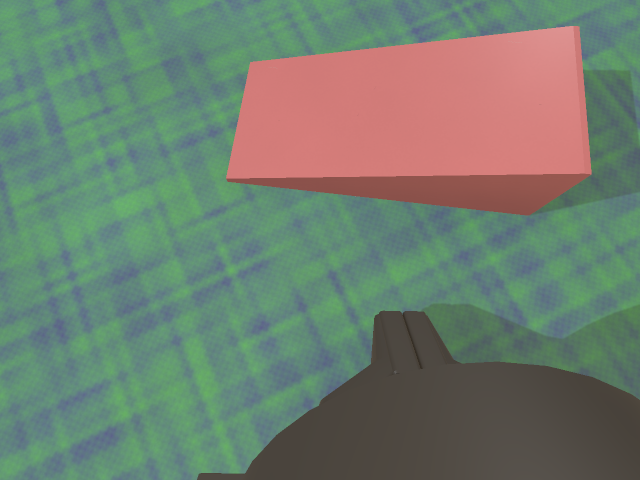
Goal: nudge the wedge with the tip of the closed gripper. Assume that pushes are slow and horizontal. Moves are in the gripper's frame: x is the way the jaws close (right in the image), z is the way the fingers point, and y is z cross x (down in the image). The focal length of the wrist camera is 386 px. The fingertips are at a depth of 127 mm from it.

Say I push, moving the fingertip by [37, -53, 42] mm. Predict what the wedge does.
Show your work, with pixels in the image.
The push goes from [398, 344] to [489, 162].
In the image, it goes mostly up.
The center of mass is at [430, 124]. Projected to the push's height, it's at [428, 129].
The push's line passes right of the center of mass.
Pushing up, right of the center of mass, turns it counterclockwise.
Answer: It slides, and turns counterclockwise by about 20° (seen from above).
